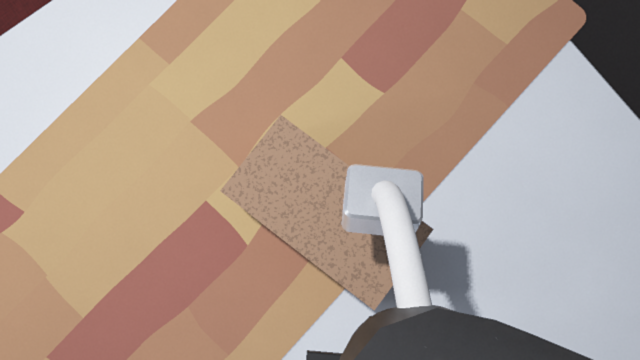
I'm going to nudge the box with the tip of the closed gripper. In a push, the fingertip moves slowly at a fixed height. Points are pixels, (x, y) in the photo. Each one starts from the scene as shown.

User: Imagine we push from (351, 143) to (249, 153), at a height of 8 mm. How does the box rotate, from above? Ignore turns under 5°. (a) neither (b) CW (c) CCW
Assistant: c

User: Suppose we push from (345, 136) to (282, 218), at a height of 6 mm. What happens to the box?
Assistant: It slides, and turns counterclockwise by about 40° (seen from above).

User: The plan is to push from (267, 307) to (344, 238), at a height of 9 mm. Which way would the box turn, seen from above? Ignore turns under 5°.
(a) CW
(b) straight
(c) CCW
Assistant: c

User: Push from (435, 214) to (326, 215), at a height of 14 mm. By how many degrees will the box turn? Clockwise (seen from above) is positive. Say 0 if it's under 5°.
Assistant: 17

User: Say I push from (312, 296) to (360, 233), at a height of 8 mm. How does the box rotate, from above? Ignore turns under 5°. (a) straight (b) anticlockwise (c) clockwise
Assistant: b

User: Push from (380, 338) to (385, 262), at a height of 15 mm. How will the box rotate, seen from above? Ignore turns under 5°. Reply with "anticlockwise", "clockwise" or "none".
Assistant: anticlockwise

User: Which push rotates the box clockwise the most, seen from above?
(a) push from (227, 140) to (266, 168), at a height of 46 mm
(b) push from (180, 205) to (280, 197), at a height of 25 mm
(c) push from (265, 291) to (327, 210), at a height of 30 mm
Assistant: (b)

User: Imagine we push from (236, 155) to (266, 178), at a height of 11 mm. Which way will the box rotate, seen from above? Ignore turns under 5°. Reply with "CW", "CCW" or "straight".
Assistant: straight

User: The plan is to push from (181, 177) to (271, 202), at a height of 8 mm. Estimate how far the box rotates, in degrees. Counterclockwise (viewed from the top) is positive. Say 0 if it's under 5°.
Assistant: 0

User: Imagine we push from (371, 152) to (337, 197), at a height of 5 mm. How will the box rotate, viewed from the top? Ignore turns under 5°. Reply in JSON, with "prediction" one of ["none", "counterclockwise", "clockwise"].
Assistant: {"prediction": "none"}

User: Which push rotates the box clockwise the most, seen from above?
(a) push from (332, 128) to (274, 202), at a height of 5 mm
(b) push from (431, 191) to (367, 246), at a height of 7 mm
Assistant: (b)
